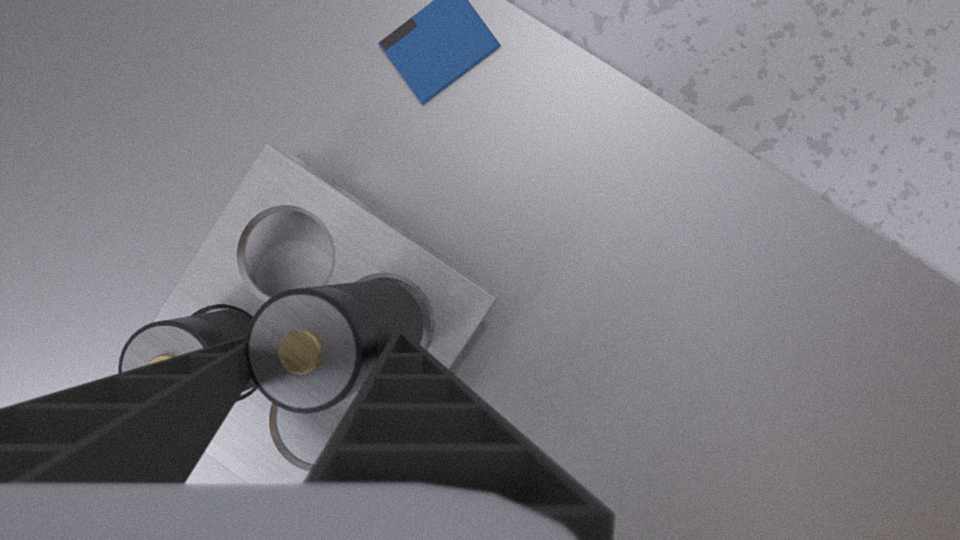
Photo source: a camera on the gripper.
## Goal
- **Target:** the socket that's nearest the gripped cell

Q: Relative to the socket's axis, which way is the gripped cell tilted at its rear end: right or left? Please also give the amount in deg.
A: 5 deg left
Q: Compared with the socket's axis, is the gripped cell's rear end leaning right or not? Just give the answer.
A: No
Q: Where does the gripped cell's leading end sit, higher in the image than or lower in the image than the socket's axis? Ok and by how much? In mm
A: 0.2 mm higher
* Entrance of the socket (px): (383, 324)
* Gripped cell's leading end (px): (379, 325)
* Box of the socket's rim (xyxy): [338, 277, 430, 370]
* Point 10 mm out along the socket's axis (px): (375, 327)
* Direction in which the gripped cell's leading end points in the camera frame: [0.18, -0.03, 0.98]
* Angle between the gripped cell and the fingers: 16 deg
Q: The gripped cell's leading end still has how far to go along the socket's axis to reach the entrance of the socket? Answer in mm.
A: Hard to tell when looking along the axis: roughly 0 to 13 mm. A side view would settle it.
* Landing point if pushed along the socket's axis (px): (383, 323)
